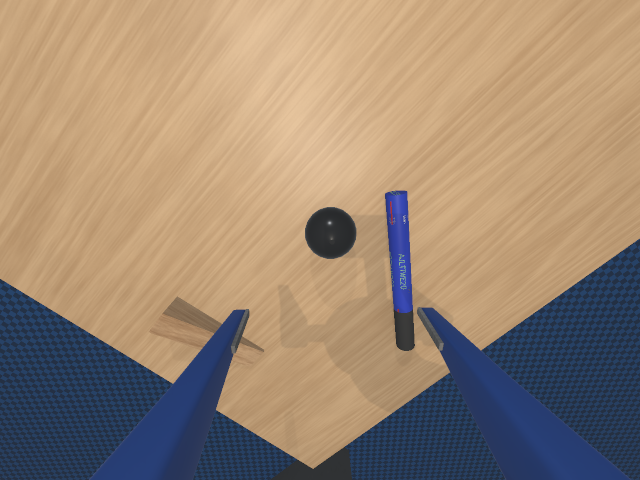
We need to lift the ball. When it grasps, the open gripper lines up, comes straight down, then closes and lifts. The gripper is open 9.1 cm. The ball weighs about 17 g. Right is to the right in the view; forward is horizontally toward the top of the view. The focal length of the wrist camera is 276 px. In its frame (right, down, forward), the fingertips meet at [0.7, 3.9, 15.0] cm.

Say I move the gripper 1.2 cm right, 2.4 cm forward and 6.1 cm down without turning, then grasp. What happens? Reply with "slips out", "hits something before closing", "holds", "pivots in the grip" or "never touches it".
holds

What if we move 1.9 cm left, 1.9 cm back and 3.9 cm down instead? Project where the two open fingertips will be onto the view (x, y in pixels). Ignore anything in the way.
[237, 302] and [367, 301]

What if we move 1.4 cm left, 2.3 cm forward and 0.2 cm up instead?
[216, 276] and [395, 274]

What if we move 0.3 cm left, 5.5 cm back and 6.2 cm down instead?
[268, 324] and [379, 323]

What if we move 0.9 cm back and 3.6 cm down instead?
[262, 291] and [396, 290]
